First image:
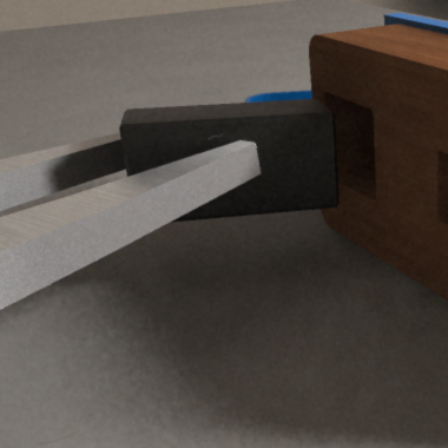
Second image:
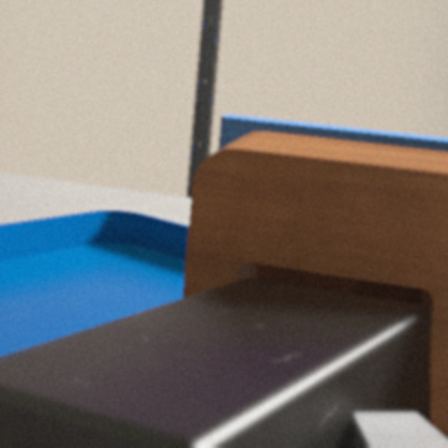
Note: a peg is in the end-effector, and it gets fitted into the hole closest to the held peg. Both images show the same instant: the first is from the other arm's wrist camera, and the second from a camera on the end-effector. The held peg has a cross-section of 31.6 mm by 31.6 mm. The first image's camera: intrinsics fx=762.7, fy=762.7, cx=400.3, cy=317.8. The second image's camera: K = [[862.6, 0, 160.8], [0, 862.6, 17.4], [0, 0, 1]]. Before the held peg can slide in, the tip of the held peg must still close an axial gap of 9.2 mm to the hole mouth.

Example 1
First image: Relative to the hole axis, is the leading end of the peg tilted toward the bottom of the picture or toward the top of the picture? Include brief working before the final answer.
Leading end at [329, 151]
50 mm back along its center line: [179, 162]
If it were straight, that would be at [190, 182]
The difference has a component of 23.1 px toward the top of the picture
At about 3.22 px/mm, that's 23.1 / 3.22 = 7.2 mm
Its tail end leans asin(7.2 / 50) = 8° that way, so its leading end points toward the bottom of the picture
Final answer: Down
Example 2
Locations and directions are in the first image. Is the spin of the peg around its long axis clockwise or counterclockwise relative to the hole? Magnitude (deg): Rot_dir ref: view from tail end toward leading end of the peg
Counterclockwise, 5°
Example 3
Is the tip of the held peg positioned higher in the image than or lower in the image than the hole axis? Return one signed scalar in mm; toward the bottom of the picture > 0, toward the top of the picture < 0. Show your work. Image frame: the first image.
Leading end at [329, 151], hole at [349, 145]
Gap along the axis ≈ 9.2 mm
Pushed straight in, it lands at [351, 146]
Its miss has a component of 1.1 px toward the bottom of the picture
Scale that way ≈ 2.93 px/mm
Offset = 1.1 / 2.93 = 0.4 mm
Final answer: 0.4
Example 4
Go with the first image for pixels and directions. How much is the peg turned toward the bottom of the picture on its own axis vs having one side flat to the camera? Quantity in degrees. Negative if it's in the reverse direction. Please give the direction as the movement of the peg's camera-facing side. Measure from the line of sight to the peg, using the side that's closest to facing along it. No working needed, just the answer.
12
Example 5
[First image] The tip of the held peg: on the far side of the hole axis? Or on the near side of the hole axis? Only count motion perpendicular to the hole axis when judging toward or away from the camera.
Near side
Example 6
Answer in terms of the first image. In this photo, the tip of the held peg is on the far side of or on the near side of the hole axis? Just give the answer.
Near side
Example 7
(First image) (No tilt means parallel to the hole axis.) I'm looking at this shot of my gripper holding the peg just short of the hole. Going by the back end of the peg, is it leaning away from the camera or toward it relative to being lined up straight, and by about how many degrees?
Away from the camera, 18°
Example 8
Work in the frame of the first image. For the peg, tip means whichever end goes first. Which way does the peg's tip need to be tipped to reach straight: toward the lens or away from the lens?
Away from the lens, by 18°.
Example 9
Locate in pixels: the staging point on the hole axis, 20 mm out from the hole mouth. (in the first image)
[299, 157]
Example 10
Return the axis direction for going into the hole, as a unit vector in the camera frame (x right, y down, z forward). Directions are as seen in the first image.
[0.82, -0.30, 0.49]
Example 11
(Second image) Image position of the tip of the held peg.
[330, 394]
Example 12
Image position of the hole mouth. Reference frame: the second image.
[325, 372]
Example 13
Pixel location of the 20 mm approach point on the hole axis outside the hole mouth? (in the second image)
[316, 422]
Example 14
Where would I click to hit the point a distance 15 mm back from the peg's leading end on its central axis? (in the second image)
[287, 422]
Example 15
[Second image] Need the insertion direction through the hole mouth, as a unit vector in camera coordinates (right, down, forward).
[0.25, 0.04, 0.97]
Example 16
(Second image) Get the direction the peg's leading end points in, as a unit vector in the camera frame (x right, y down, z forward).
[0.56, 0.09, 0.82]
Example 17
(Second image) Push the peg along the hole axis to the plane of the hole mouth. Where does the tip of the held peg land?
[333, 373]
